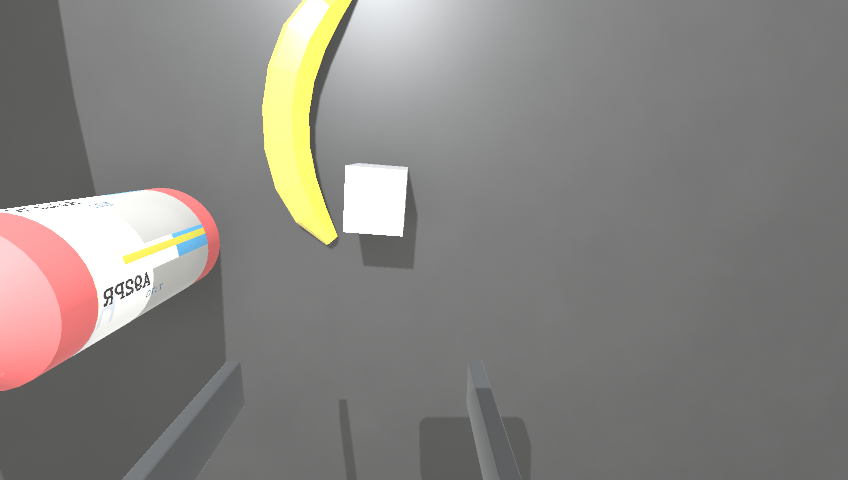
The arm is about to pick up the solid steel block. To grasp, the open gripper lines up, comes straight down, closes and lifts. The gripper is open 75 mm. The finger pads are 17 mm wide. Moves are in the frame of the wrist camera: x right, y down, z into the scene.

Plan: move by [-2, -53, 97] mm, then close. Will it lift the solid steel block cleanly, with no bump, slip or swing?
Yes.

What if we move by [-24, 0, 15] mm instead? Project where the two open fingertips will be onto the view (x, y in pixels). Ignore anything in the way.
[198, 367] and [398, 365]

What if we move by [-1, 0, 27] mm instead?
[273, 357] and [458, 356]

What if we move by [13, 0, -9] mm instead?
[271, 392] and [509, 390]

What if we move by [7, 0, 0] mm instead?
[265, 382] and [487, 380]
